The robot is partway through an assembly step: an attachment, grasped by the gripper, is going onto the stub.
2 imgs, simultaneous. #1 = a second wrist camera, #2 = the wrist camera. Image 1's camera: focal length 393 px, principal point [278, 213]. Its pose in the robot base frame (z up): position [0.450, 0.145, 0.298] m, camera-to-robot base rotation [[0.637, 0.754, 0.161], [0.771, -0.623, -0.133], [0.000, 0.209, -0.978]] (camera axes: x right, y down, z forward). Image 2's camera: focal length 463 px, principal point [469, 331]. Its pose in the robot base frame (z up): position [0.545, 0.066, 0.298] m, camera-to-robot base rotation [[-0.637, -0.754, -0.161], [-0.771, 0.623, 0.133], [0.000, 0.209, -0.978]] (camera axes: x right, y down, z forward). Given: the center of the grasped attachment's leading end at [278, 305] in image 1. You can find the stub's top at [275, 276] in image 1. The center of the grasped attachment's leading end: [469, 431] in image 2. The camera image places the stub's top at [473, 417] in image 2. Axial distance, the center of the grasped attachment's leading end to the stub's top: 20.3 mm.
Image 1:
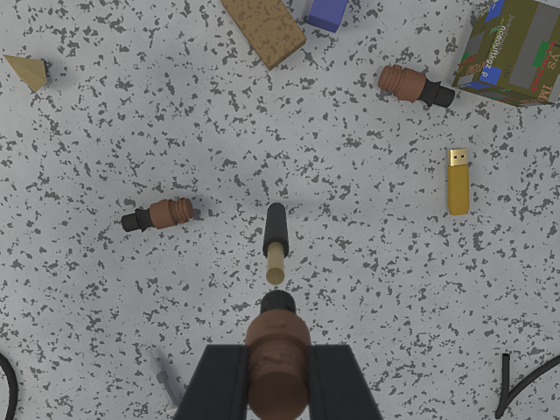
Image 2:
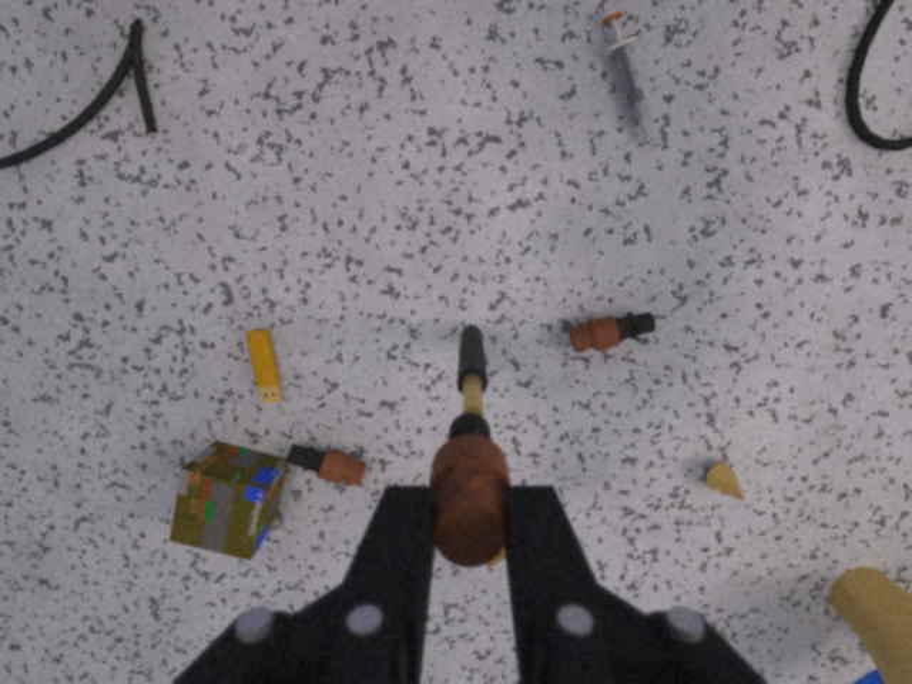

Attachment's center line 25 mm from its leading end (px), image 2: [469, 471]
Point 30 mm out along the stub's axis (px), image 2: [473, 456]

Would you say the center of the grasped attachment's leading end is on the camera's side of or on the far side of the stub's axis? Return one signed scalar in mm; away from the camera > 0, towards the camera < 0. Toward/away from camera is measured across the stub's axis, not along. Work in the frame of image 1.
3.6

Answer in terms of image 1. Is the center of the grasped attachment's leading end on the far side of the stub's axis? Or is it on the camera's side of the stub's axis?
Far side

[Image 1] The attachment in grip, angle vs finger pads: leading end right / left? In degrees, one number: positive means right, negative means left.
0
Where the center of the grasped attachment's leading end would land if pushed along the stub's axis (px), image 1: [278, 284]
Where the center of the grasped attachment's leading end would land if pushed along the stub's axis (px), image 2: [469, 407]
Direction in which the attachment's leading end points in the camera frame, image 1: [0.00, -0.21, 0.98]
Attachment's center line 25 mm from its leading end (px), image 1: [278, 341]

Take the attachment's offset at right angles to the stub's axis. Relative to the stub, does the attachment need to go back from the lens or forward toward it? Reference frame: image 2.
Back from the lens, 3.6 mm.

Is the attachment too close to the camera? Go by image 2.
Yes.
